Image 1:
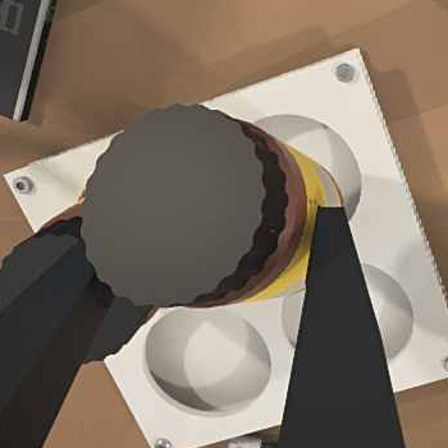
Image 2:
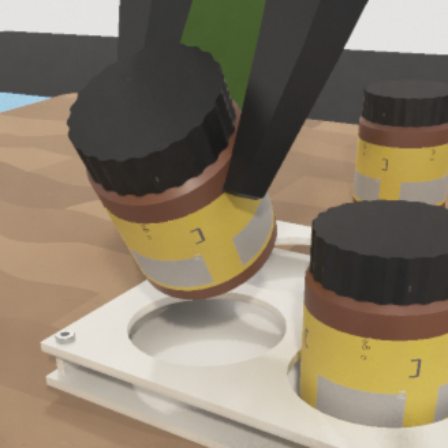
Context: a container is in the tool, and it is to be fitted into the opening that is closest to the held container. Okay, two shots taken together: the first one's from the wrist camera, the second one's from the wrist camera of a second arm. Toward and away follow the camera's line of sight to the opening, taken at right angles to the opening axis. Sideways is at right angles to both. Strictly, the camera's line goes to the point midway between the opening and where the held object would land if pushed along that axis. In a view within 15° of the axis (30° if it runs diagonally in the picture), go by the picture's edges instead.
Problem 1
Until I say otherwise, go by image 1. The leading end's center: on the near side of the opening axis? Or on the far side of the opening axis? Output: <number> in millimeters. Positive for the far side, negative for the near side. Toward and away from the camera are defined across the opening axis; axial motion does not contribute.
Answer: 1.8
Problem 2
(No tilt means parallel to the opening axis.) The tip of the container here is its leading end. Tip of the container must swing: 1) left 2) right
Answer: 1
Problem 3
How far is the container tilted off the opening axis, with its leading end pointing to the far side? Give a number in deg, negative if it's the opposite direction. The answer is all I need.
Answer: 21
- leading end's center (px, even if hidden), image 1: (279, 222)
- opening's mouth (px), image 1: (289, 184)
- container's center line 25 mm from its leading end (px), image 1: (241, 215)
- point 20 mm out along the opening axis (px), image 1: (277, 206)
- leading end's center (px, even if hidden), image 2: (209, 245)
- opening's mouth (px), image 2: (206, 325)
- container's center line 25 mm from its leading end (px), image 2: (183, 188)
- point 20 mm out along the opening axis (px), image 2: (205, 267)
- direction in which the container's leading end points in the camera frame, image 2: [0.31, 0.51, 0.80]
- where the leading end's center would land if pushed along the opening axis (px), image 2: (211, 320)
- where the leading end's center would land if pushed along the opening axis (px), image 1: (295, 192)
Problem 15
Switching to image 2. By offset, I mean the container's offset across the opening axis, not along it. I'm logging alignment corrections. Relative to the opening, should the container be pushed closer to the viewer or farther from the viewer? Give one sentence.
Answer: It should be pushed closer to the viewer.
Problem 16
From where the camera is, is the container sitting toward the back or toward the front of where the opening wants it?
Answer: back
